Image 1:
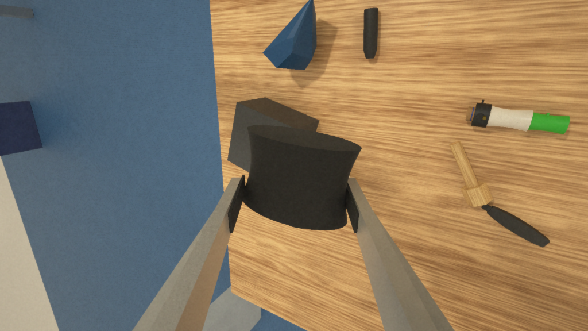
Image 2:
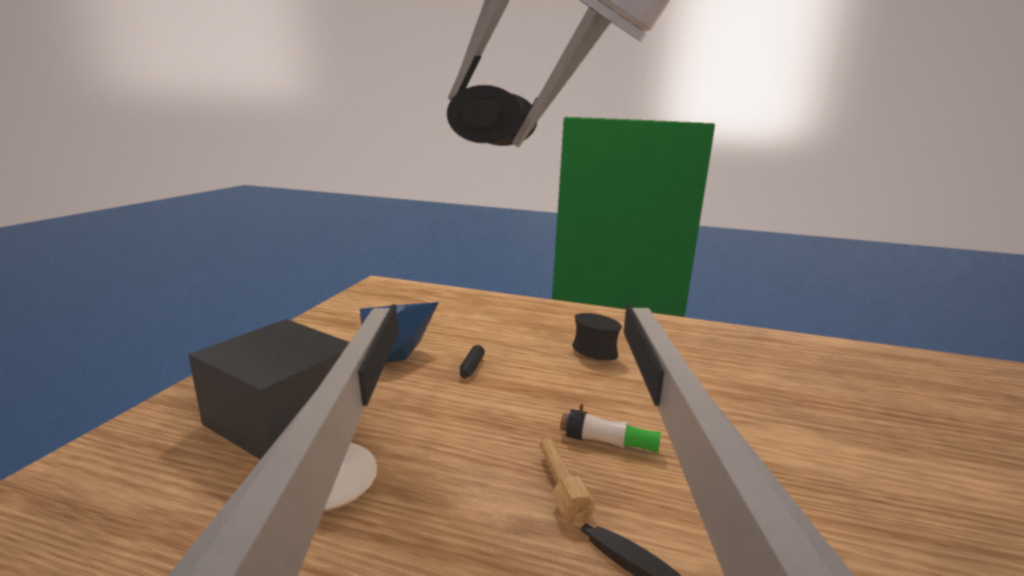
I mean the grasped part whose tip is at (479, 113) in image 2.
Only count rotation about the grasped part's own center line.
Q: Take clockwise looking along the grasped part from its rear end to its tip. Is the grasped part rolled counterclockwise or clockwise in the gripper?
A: clockwise
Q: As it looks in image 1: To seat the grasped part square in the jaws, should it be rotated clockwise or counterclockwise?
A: counterclockwise
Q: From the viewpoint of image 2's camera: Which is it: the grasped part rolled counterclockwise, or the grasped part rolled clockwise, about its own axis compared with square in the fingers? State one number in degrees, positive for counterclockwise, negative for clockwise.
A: 30
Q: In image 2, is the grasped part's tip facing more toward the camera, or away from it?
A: toward
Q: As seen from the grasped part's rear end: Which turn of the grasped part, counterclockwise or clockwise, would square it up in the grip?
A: counterclockwise
